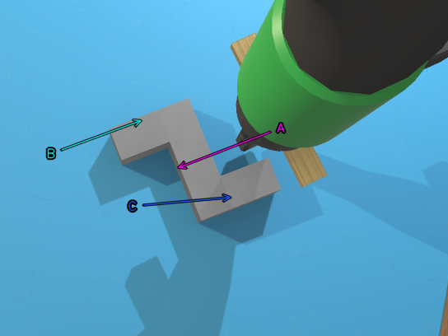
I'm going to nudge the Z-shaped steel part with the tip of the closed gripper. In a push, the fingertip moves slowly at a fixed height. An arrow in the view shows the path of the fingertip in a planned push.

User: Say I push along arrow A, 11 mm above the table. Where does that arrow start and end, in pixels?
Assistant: From (270, 132) to (178, 167)

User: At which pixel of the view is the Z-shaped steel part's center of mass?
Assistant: (193, 161)

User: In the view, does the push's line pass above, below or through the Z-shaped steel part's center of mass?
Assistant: Through it

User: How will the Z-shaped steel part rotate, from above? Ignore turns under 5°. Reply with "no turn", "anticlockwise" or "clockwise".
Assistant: no turn
